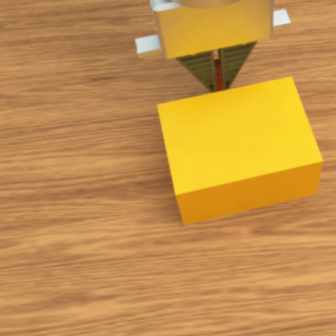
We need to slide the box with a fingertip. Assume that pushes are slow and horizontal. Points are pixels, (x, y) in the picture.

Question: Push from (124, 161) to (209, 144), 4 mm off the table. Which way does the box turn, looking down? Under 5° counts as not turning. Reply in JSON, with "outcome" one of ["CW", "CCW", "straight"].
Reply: {"outcome": "CW"}
